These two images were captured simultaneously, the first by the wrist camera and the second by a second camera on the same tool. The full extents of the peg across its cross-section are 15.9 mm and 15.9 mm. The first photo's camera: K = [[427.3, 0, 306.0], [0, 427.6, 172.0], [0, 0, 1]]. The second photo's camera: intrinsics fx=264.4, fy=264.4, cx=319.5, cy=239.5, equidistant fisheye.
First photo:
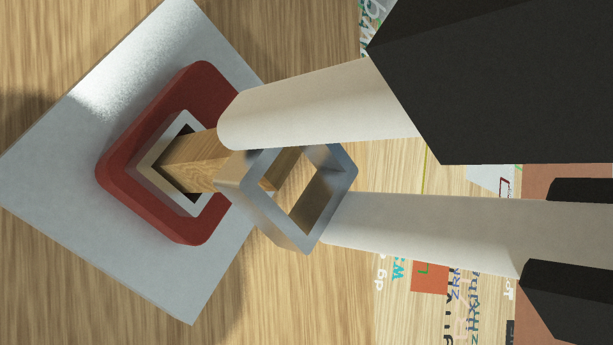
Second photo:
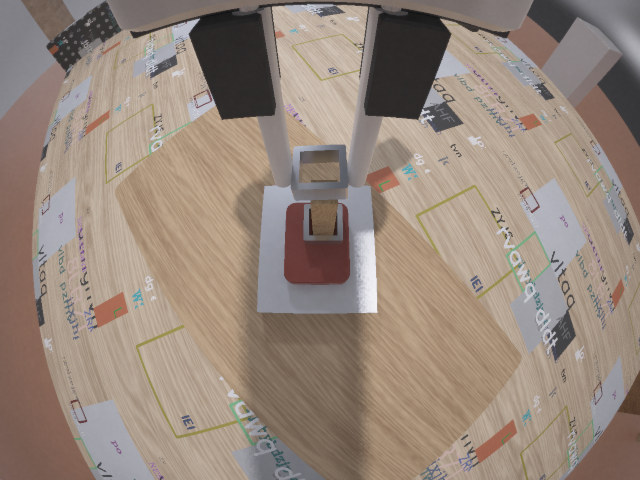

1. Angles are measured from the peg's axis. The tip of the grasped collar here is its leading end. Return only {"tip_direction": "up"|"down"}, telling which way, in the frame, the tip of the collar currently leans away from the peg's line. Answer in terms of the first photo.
{"tip_direction": "up"}
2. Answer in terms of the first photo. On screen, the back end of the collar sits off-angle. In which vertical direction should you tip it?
Up
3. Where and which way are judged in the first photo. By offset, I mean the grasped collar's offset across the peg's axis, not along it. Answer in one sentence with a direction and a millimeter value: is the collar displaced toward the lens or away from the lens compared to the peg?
It is displaced 3.5 mm toward the lens.
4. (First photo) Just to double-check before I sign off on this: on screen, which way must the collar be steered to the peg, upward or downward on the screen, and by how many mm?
Upward, 6.2 mm
